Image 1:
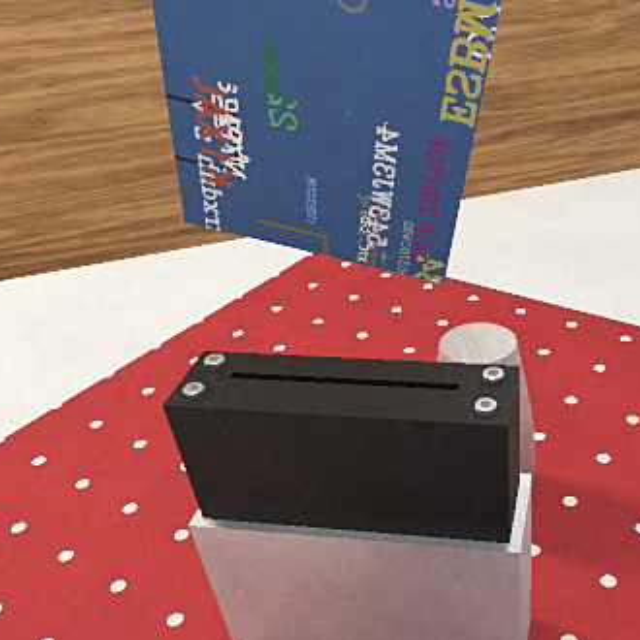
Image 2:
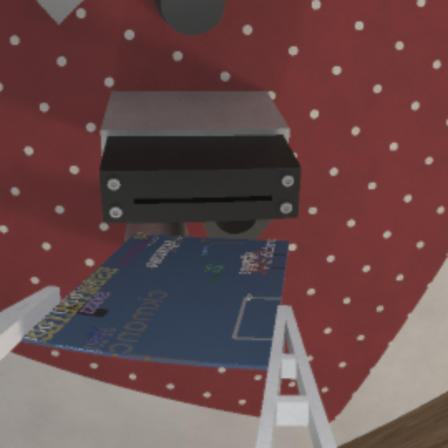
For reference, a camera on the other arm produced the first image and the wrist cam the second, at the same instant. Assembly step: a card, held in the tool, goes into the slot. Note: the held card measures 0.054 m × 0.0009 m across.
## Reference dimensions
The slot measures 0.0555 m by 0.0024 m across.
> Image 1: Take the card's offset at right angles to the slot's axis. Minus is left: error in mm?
-1 mm
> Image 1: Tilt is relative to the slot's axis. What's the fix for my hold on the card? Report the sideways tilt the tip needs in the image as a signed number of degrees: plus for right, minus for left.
9°
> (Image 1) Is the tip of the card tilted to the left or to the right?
The tip is tilted to the left.
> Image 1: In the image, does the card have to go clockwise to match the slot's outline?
Yes.
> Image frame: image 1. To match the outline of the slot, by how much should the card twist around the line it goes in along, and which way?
Clockwise, 2°.
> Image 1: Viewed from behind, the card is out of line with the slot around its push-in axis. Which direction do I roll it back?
Clockwise
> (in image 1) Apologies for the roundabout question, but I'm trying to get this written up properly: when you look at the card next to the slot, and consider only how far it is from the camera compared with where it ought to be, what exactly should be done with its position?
Move it farther from the camera
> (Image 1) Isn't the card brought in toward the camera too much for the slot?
Yes
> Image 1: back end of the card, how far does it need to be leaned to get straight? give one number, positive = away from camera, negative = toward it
+19°
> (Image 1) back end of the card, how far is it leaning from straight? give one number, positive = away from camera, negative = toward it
-19°
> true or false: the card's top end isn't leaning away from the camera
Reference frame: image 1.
true
